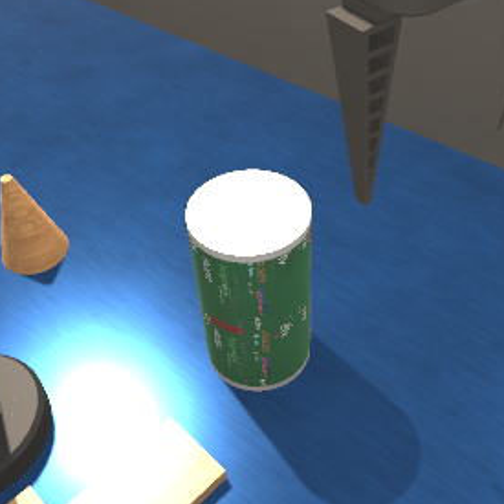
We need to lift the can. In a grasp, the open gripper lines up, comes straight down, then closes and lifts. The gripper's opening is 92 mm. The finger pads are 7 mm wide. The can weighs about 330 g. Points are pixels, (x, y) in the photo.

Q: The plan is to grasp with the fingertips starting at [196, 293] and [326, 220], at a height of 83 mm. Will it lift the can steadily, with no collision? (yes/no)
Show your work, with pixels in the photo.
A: Way in: clear.
The fingers overlap it by 39 mm from their tips.
Width at the pads: 65 mm
Once gripped, the pads press on it head-on.
Weight: about 330 g
Center of mass: [254, 286], 2 mm horizontally from the middle of where it's gripped
The pads can hold that.
Answer: yes
